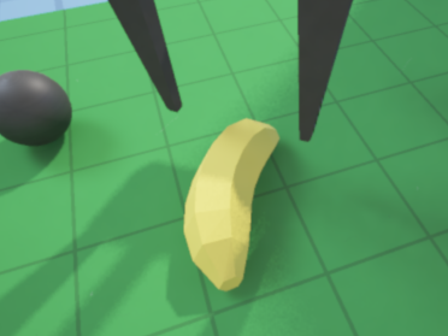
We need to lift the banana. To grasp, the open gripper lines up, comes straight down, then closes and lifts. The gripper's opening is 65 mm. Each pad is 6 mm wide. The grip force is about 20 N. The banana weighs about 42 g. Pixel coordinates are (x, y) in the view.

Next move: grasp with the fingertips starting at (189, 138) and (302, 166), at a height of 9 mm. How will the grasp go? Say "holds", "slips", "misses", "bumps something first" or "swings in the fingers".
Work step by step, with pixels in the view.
Way in: clear.
The fingers overlap it by 17 mm from their tips.
Width at the pads: 29 mm
Once gripped, the pads press on it head-on.
Weight: about 42 g
Center of mass: (230, 185), 25 mm horizontally from the middle of where it's gripped
The pads can hold that.
Answer: holds
